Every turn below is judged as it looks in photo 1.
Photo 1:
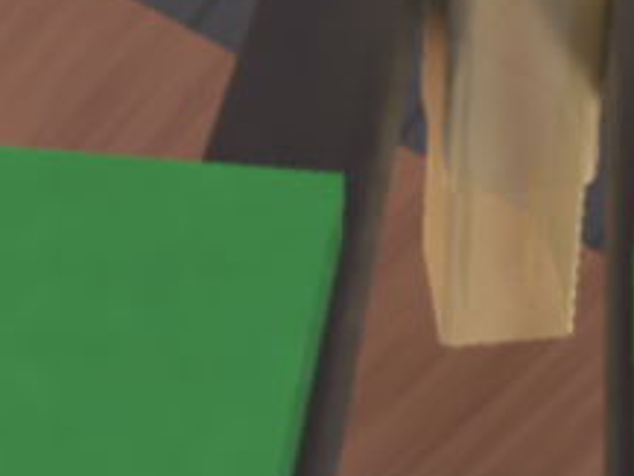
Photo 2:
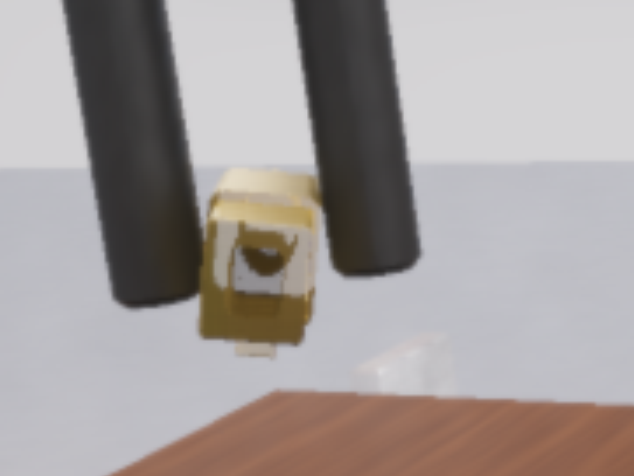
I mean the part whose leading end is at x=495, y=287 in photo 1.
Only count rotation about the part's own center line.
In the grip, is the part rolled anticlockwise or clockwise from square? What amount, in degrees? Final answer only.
Anticlockwise, 13°
